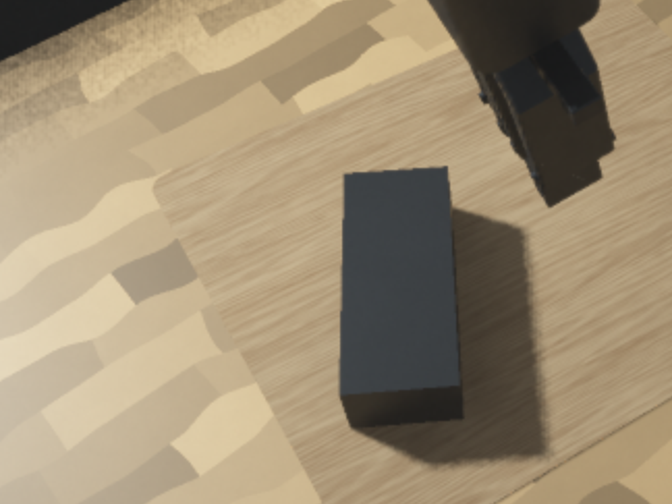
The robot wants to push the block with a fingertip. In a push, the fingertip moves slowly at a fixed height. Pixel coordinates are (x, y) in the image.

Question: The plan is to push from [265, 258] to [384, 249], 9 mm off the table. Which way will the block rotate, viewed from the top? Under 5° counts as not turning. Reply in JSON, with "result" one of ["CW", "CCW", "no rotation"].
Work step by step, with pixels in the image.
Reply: In the image, it goes mostly right.
The center of mass is at [401, 291]. Projected to the push's height, it's at [402, 298].
The push's line passes above the center of mass.
Pushing right, above the center of mass, turns it clockwise.
Answer: {"result": "CW"}
